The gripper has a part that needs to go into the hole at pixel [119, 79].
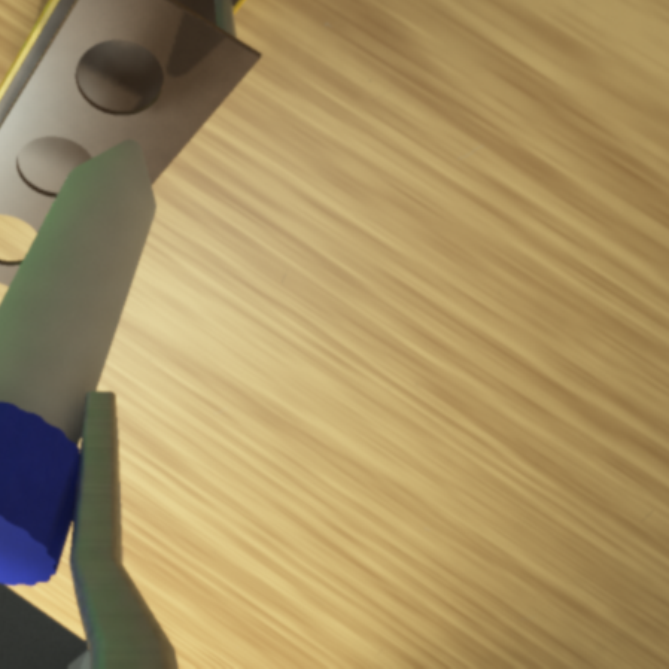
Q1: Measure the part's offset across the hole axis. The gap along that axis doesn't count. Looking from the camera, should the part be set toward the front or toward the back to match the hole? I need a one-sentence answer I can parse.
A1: It should be set toward the front.

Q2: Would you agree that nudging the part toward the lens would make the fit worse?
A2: No

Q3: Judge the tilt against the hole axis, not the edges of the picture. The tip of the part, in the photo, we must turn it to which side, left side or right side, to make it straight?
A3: left

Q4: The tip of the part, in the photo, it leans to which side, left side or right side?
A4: right

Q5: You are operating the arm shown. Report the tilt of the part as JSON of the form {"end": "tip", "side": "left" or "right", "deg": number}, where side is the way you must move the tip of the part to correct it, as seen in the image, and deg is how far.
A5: {"end": "tip", "side": "left", "deg": 11}

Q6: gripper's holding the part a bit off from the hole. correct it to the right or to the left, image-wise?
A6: to the left

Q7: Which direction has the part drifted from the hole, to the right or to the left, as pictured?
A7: It has drifted to the right.

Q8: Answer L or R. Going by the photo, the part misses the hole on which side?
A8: R
